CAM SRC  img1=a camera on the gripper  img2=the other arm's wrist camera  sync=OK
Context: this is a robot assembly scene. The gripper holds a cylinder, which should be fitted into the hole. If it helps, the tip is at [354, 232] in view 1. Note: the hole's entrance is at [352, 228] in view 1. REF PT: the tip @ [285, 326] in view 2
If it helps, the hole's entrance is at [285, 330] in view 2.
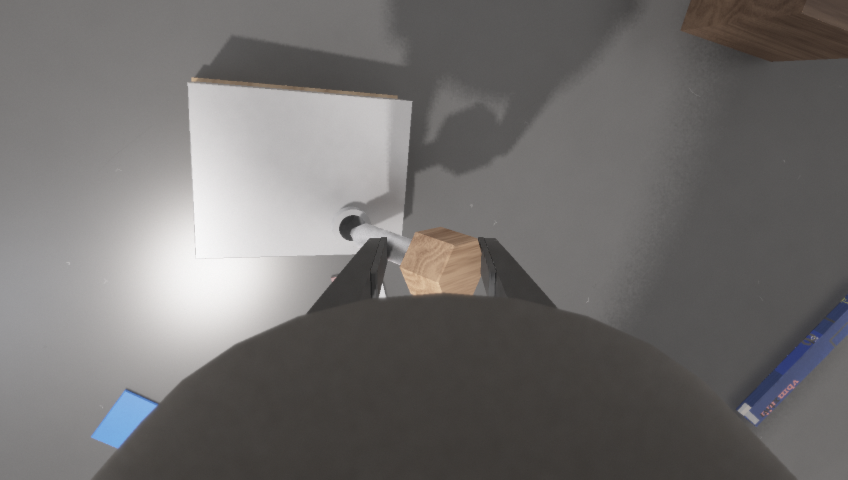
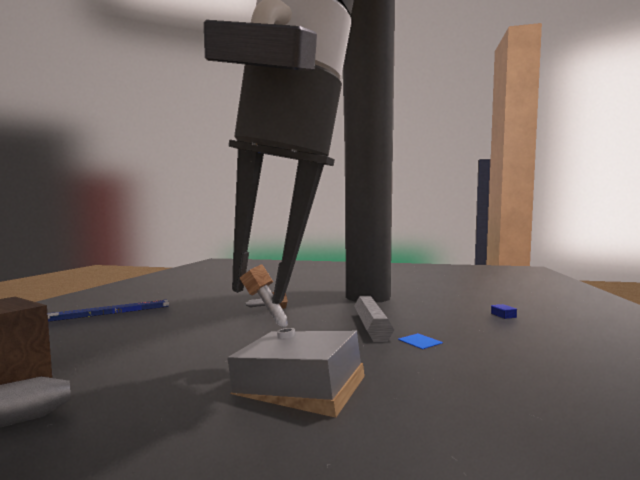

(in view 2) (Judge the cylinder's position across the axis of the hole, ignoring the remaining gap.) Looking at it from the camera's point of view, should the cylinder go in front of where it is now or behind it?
front
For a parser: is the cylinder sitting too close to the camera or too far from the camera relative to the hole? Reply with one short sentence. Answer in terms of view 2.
It is too far from the camera.
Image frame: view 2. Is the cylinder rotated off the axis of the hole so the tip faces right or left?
Right
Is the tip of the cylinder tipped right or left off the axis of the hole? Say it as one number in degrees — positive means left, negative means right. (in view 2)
-24
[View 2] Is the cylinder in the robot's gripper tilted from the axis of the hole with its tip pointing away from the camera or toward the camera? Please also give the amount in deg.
Toward, 15°
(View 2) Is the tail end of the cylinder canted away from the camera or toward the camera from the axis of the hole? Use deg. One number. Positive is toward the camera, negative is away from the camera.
-15
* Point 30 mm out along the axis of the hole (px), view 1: [368, 251]
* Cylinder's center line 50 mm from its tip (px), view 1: [447, 268]
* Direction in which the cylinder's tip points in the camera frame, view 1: [-0.73, -0.24, 0.63]
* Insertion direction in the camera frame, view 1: [-0.33, -0.29, 0.90]
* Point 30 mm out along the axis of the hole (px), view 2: [281, 296]
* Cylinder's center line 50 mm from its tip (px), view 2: [255, 278]
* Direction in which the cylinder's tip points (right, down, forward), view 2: [0.54, 0.83, -0.14]
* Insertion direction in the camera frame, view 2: [0.13, 0.99, 0.04]
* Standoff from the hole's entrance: 3 mm
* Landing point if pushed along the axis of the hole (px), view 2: [286, 330]
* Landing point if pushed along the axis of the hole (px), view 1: [352, 230]
